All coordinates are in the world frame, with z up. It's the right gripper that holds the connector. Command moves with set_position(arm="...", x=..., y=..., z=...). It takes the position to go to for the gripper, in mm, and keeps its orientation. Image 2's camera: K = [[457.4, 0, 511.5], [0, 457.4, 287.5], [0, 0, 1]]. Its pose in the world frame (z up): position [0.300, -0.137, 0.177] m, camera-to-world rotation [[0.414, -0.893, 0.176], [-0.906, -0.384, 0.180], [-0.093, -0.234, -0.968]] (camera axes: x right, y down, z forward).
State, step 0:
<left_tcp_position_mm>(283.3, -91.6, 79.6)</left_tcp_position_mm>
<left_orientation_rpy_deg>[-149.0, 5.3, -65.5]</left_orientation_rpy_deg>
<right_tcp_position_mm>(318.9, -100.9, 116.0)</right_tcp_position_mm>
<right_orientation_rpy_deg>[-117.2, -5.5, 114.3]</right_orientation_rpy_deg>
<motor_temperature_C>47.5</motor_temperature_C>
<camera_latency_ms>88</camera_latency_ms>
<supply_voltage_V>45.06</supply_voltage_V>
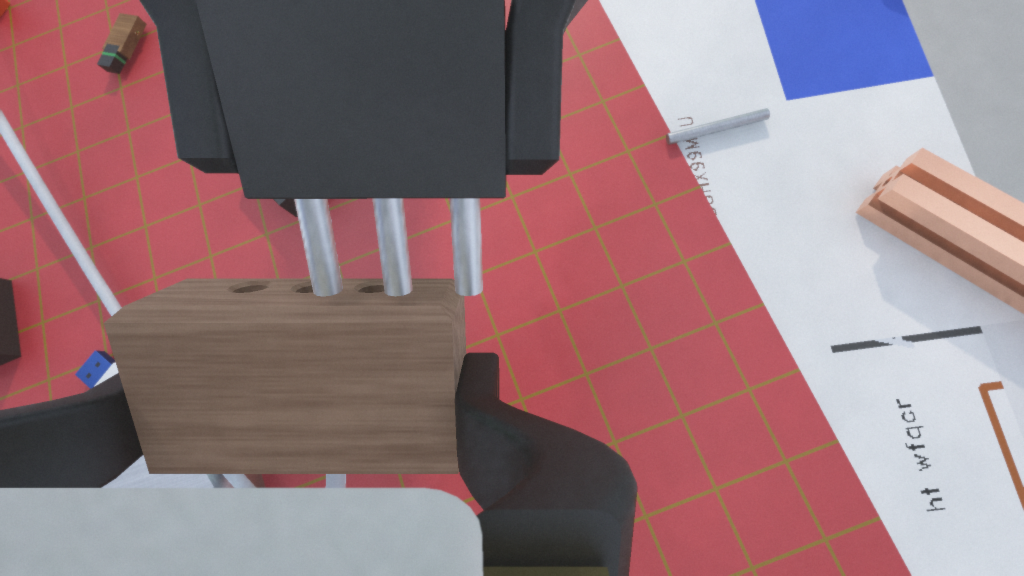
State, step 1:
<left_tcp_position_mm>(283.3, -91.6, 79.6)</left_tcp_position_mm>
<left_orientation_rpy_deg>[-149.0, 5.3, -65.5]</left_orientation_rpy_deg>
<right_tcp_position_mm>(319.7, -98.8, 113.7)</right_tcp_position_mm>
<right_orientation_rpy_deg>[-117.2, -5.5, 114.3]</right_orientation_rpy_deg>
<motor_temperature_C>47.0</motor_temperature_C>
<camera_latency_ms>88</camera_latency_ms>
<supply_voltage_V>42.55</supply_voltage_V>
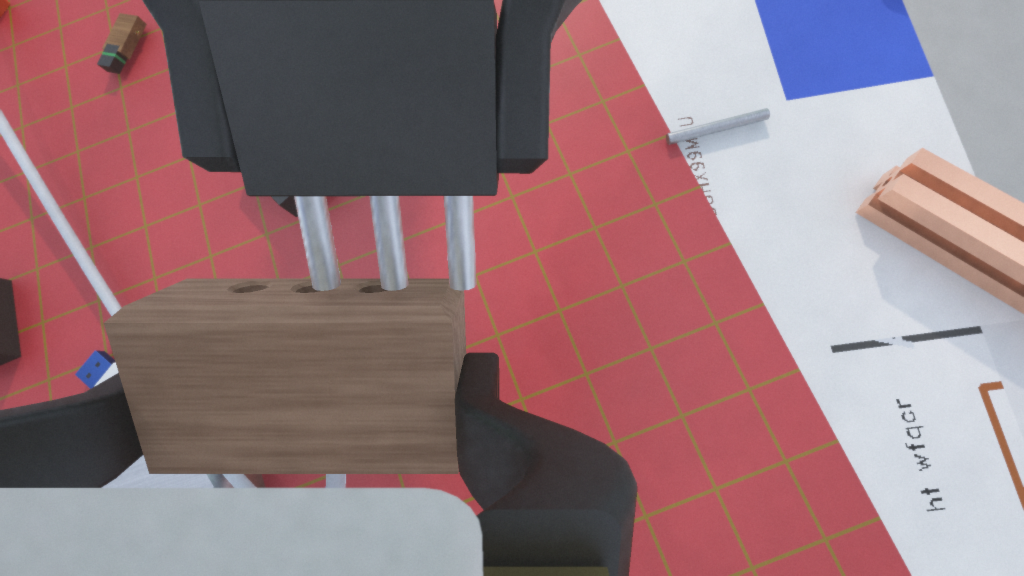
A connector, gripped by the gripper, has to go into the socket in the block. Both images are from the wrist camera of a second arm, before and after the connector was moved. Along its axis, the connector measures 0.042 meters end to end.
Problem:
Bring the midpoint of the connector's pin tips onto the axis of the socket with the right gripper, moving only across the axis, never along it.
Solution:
set_position(arm="right", x=315.4, y=-80.7, z=109.5)

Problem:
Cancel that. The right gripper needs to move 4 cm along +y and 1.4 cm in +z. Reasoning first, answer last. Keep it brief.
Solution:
Now at (319.7, -98.8, 113.7)
Move by (0.0, 40.0, 14.0)
x: 319.7 + 0.0 = 319.7
y: -98.8 + 40.0 = -58.8
z: 113.7 + 14.0 = 127.7
Final answer: set_position(arm="right", x=319.7, y=-58.8, z=127.7)
